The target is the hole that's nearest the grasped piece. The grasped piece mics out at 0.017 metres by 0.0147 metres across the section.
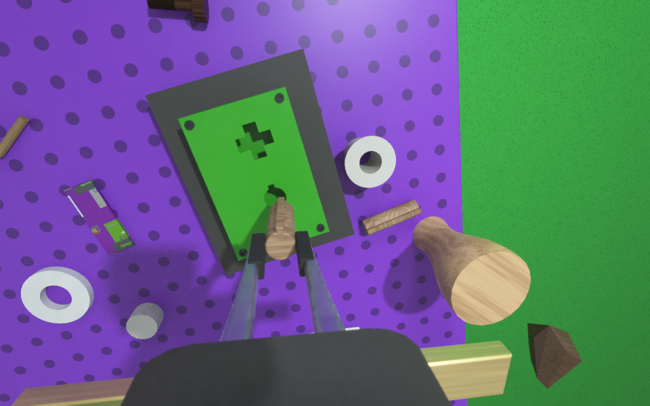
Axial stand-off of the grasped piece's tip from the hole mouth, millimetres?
29.1 mm
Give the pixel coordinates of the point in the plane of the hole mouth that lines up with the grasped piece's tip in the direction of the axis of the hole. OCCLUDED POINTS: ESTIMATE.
[281, 197]
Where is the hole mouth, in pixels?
[275, 198]
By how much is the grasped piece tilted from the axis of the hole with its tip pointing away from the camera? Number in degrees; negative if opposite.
0
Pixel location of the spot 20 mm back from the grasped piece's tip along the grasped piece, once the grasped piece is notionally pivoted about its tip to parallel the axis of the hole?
[282, 223]
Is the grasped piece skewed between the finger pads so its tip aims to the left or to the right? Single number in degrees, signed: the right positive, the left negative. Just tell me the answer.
2
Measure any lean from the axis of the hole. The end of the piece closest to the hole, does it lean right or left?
It leans right.
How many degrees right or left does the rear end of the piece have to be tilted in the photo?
2° right.
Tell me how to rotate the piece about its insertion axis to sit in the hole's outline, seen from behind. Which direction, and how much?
Counterclockwise, 16 degrees
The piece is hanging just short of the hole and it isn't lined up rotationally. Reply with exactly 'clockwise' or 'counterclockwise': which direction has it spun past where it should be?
clockwise
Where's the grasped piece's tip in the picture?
[281, 211]
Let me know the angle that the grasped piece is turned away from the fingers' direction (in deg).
2
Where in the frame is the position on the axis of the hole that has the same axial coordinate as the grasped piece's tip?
[275, 212]
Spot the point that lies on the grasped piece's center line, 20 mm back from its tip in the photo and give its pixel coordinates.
[281, 223]
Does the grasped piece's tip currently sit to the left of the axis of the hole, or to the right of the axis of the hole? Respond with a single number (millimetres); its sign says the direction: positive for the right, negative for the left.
4.1
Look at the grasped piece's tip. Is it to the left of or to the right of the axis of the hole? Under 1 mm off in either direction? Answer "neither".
right
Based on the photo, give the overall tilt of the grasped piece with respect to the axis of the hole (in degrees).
2
